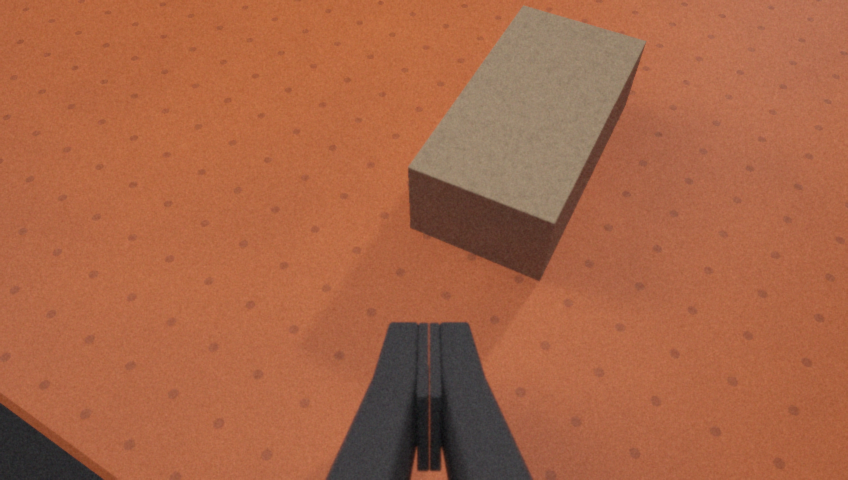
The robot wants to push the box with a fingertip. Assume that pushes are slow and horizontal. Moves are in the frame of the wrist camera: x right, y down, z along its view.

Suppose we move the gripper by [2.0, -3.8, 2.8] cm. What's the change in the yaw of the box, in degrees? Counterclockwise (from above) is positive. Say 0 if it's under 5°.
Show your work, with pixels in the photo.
The push goes from [429, 355] to [494, 211].
In the photo, it goes mostly up.
The center of mass is at [530, 132].
The push's line passes through the center of mass.
Pushing up, through the center of mass, slides it with almost no turn.
Answer: 0
